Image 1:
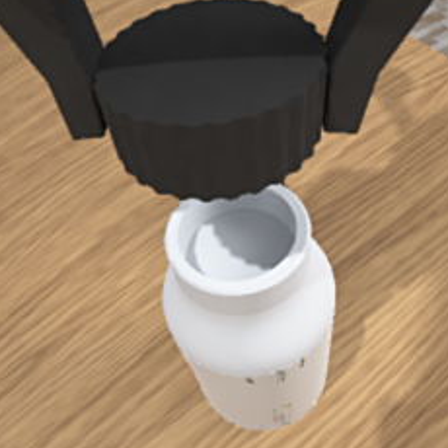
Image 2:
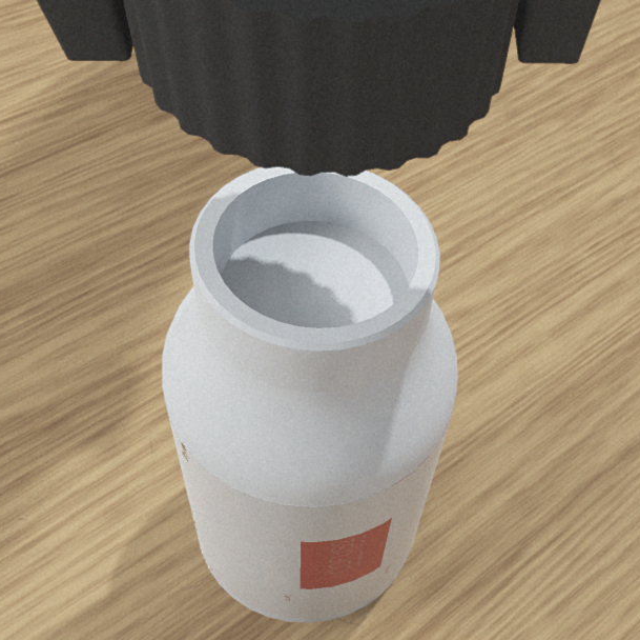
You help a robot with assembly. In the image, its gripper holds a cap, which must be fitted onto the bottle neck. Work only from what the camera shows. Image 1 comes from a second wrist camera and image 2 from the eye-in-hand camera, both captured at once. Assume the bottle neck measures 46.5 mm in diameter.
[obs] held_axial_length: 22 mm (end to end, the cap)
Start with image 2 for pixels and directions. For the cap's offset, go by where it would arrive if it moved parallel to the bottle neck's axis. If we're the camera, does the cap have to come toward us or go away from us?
away from us

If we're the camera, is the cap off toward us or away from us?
toward us

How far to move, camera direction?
1 mm away from the camera.

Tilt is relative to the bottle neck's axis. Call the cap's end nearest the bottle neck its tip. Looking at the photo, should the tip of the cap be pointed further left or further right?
It should be pointed further left.

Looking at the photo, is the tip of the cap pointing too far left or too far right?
It's pointing too far right.

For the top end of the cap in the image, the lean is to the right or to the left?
left
